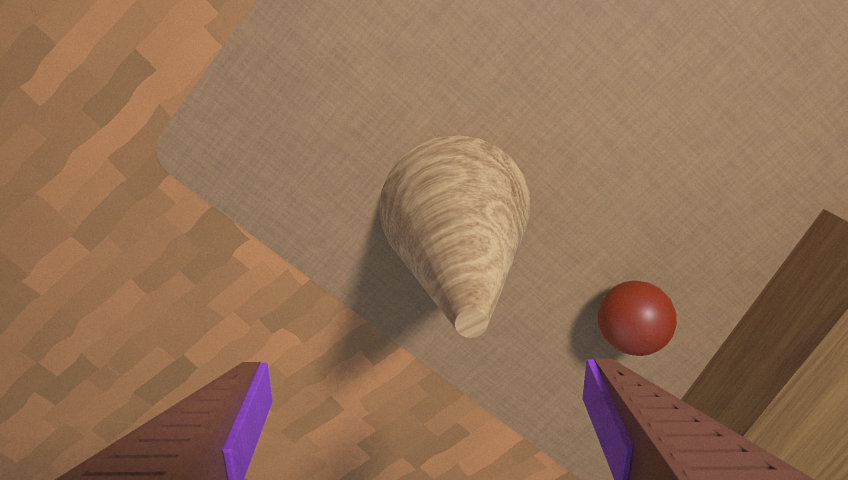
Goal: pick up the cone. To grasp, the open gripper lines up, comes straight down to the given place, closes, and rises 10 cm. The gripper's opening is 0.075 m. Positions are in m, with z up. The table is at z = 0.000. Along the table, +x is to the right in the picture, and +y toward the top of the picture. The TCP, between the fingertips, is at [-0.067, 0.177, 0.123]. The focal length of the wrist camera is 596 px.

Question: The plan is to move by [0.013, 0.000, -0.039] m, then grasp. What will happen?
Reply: It's held firmly, and lifts cleanly.
